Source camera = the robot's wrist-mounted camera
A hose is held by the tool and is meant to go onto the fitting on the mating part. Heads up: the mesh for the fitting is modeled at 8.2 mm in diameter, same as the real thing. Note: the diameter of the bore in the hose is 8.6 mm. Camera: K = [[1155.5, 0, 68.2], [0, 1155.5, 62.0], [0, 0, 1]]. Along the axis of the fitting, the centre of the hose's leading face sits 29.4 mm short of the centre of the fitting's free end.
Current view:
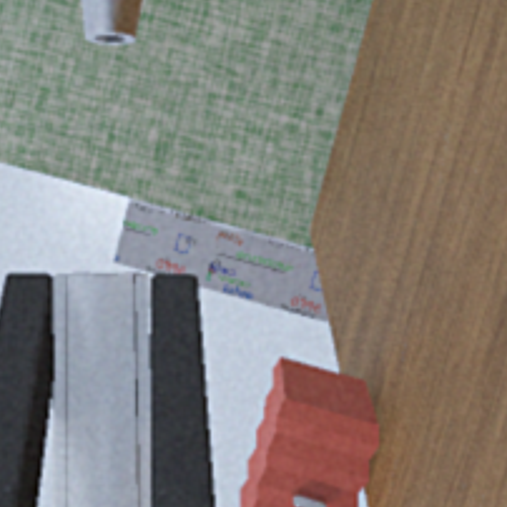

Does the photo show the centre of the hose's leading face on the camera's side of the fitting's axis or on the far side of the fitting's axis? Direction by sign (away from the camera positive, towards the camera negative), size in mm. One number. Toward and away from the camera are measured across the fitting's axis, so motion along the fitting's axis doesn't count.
1.7
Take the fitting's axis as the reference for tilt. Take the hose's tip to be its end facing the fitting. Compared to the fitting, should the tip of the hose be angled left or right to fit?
Right.
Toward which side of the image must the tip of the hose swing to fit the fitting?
Right
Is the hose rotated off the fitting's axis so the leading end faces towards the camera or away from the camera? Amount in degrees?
0°
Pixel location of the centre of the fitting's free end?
(110, 38)
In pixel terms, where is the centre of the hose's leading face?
(100, 274)
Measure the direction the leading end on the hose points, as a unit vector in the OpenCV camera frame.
[-0.01, -0.98, 0.22]
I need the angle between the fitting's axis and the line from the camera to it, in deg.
77°
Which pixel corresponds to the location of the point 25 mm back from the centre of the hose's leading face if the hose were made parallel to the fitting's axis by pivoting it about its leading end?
(91, 488)
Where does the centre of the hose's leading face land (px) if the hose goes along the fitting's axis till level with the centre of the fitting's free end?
(109, 41)
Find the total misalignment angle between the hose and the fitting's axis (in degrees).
3°
